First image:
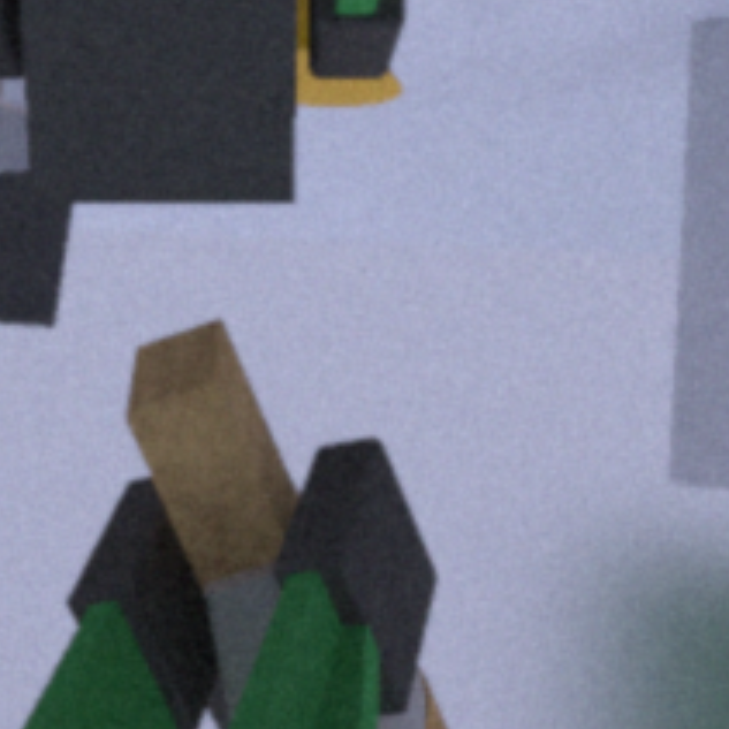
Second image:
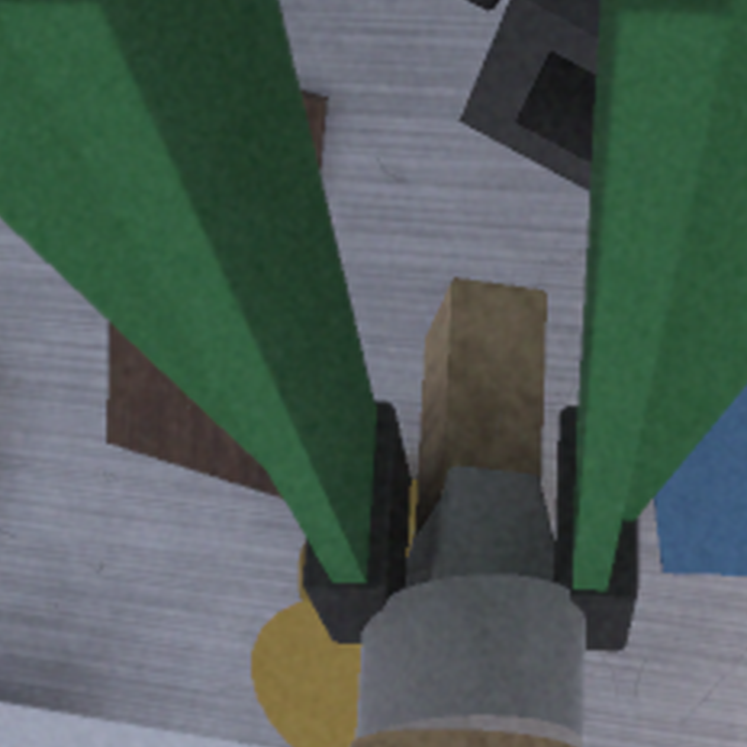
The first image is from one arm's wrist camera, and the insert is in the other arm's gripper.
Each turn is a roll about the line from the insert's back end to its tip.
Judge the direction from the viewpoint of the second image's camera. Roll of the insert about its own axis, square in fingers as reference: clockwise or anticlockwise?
clockwise
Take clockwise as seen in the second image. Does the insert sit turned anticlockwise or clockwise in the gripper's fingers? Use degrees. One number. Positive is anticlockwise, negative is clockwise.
-15
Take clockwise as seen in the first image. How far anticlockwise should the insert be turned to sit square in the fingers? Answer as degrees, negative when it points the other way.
-15
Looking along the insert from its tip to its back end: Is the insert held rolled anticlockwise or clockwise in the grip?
anticlockwise
